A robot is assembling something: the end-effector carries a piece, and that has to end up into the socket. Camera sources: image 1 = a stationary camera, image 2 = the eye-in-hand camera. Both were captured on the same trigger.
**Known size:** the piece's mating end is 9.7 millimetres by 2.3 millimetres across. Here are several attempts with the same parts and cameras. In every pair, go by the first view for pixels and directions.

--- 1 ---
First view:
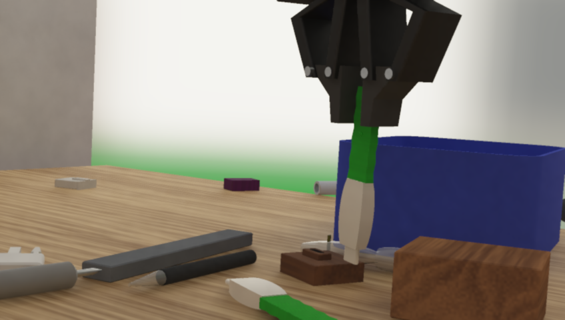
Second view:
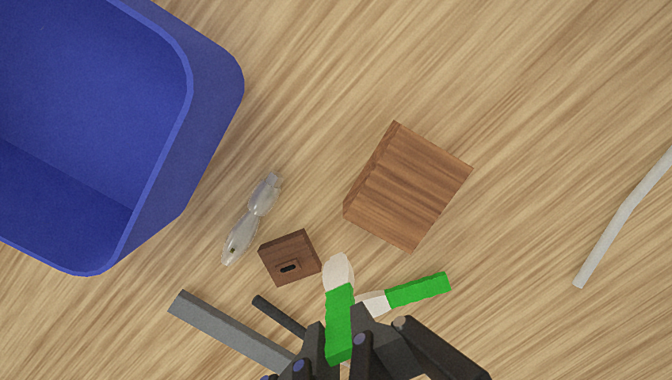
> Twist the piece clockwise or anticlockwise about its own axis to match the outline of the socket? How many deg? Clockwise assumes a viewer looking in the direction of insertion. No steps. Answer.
Clockwise, 2.9°
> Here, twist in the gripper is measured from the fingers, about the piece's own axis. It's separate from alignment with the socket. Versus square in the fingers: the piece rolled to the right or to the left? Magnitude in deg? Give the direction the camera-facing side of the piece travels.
Left, 3.4°
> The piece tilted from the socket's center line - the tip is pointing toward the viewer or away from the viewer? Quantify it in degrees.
Away, 2.6°
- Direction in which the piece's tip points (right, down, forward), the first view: [-0.10, 0.99, 0.13]

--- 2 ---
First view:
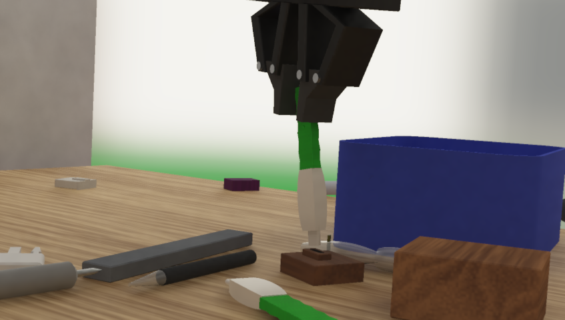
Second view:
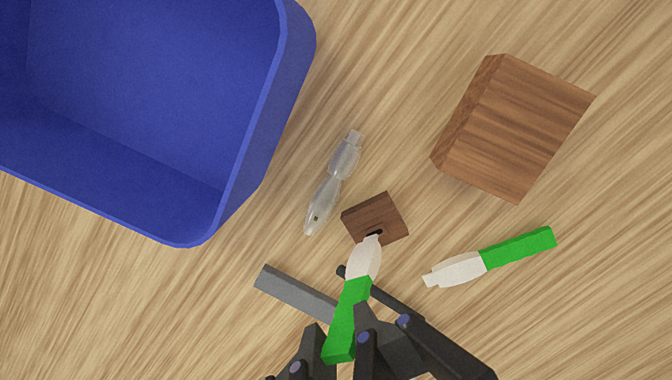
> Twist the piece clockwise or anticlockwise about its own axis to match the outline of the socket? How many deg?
0.0°
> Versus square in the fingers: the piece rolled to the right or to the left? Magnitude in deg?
Right, 0.4°
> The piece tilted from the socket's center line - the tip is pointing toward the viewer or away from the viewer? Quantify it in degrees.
Toward, 8.8°
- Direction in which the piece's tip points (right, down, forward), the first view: [0.06, 1.00, -0.07]

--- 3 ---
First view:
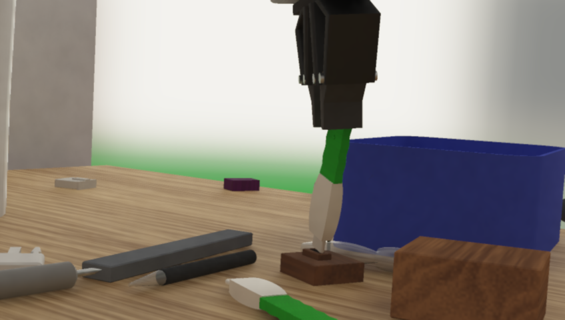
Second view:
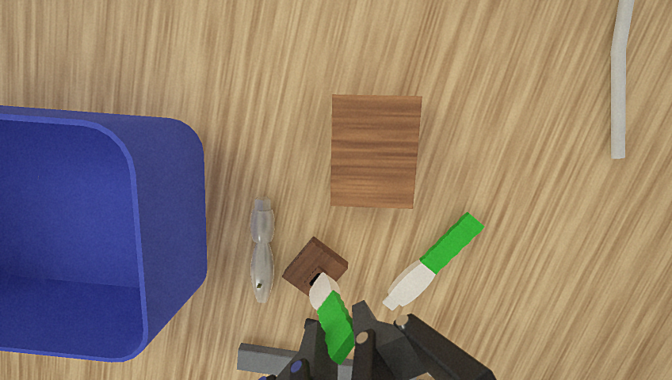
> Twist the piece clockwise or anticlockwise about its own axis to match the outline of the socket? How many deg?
Anticlockwise, 0.5°
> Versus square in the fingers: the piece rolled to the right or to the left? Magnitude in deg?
Right, 22.3°
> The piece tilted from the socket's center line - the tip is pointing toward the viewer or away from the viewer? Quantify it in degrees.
Away, 16.4°
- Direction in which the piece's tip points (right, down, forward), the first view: [-0.15, 0.92, 0.36]
